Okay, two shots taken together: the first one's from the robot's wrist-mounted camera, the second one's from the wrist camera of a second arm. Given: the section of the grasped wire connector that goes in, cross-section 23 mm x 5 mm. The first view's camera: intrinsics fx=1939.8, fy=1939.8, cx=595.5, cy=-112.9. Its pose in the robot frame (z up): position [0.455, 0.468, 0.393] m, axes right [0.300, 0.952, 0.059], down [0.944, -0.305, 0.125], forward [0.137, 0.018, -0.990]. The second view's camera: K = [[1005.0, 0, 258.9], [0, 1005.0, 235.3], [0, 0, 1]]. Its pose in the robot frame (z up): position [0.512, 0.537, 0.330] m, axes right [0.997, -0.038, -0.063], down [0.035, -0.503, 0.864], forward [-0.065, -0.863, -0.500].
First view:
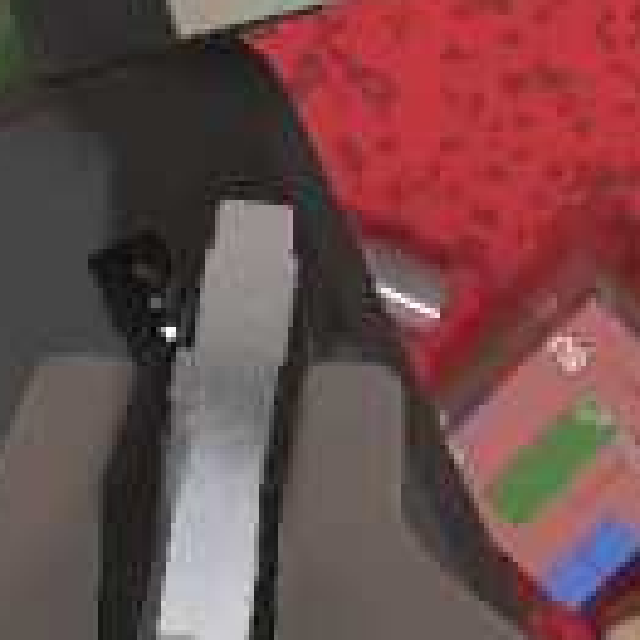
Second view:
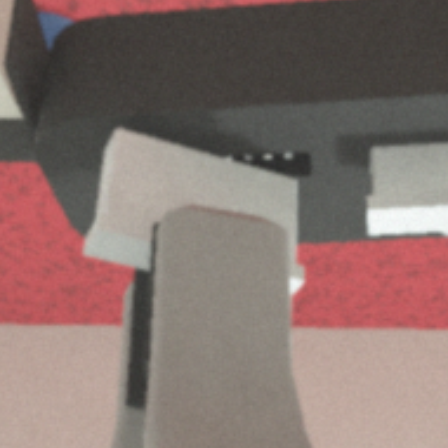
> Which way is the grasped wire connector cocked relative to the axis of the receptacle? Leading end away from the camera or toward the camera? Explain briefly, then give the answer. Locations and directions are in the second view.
Leading end at [202, 164]
10 mm back along its center line: [197, 232]
If it were straight, that would be at [198, 235]
The difference has a component of 2.6 px toward the camera
At about 4.44 px/mm, that's 2.6 / 4.44 = 0.6 mm
Its rear end leans asin(0.6 / 10) = 3° that way, so its leading end points away from the camera
Answer: Away
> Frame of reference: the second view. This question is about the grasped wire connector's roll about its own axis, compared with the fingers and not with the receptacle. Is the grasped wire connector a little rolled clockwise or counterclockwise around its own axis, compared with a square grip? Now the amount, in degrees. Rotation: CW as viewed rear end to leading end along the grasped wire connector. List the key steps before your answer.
Across its leading end, its midline runs from [110, 138] to [288, 189]
Square in the fingers, that would run from [108, 143] to [291, 184]
So it's rolled about 5° clockwise
Answer: Clockwise, 5°
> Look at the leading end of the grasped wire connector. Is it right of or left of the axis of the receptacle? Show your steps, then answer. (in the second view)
Leading end at [202, 164], receptacle at [218, 169]
Gap along the axis ≈ 2.2 mm
Pushed straight in, it lands at [202, 149]
Its miss has a component of 16.5 px left
Scale that way ≈ 8.1 px/mm
Offset = 16.5 / 8.1 = 2.0 mm
Answer: Left
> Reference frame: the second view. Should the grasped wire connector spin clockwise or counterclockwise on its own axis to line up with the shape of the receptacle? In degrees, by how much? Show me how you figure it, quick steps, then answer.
Across its leading end, its midline runs from [110, 138] to [288, 189]
Matched to the receptacle, that would run from [109, 170] to [297, 158]
So it's rolled about 31° clockwise
Answer: Counterclockwise, 31°
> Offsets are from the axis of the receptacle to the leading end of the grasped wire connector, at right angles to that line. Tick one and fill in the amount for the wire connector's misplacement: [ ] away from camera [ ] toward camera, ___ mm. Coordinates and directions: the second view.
Toward camera, 4.0 mm
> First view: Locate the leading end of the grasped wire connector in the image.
[236, 361]
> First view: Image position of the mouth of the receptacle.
[189, 387]
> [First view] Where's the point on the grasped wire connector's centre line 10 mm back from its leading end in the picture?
[230, 421]
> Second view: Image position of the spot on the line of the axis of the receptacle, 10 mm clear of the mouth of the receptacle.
[215, 238]
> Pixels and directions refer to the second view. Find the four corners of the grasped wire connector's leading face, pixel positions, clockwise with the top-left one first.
[116, 126], [296, 178], [279, 199], [104, 150]
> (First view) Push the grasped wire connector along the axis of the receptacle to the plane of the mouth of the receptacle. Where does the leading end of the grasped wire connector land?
[239, 348]
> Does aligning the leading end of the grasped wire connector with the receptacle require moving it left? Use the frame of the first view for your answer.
Yes
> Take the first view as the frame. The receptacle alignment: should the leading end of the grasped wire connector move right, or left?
Left
